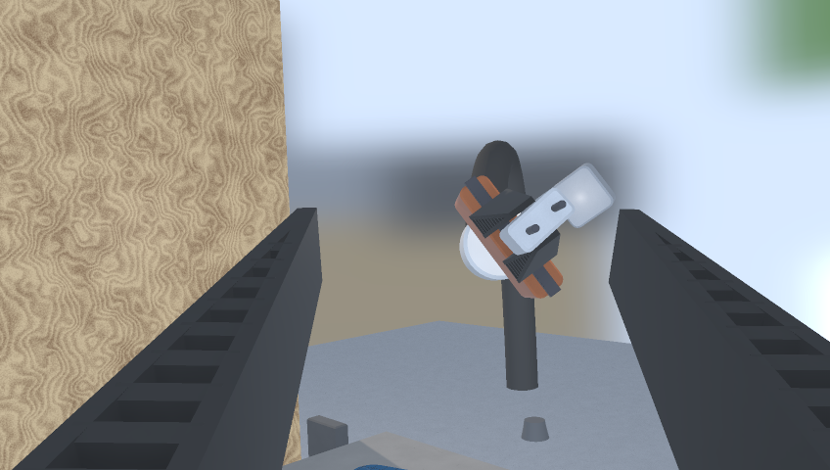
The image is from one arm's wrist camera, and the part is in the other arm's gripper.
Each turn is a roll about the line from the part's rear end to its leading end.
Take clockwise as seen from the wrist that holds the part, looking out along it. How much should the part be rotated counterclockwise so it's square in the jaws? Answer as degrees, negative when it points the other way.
5
